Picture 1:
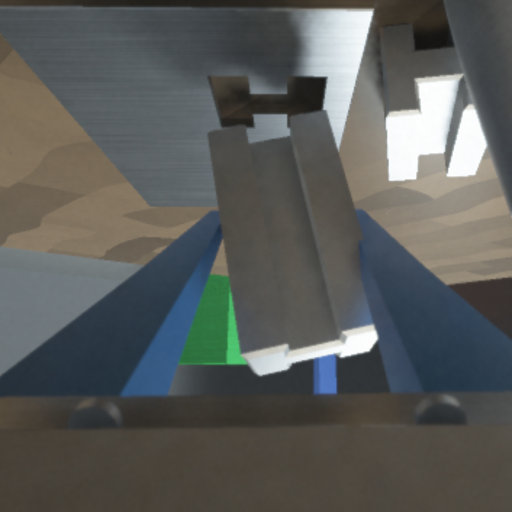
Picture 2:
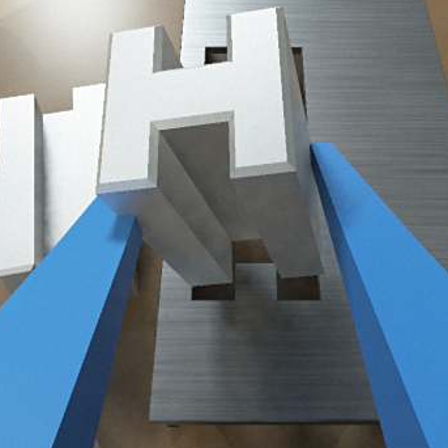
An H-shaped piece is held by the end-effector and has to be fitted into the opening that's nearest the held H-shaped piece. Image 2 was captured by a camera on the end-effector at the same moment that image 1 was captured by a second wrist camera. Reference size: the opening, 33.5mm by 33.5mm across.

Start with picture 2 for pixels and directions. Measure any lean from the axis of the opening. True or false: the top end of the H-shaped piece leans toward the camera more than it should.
True

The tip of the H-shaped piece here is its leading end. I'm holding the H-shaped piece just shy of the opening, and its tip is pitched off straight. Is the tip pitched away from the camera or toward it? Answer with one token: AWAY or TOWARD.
AWAY

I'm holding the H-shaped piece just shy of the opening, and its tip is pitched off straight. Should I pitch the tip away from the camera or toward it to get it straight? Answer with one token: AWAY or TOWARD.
TOWARD

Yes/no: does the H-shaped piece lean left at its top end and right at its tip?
yes

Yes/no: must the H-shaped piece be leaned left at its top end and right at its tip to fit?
no

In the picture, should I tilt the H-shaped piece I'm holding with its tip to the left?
Yes

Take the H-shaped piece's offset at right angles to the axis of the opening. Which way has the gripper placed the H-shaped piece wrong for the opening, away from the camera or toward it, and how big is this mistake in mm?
Toward the camera, 1.0 mm.
